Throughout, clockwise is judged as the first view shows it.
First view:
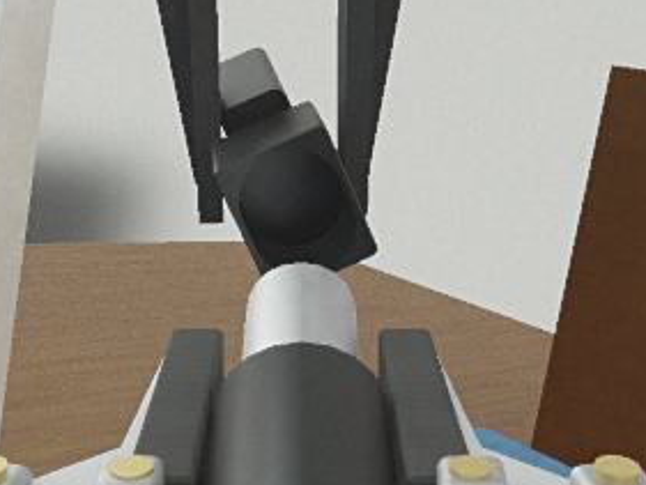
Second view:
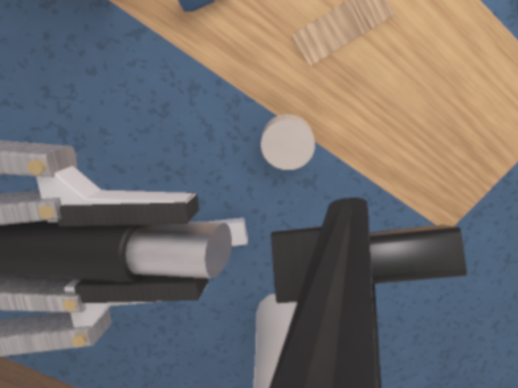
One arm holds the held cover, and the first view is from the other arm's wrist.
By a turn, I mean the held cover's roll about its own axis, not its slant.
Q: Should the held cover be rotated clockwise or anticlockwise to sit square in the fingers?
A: Clockwise
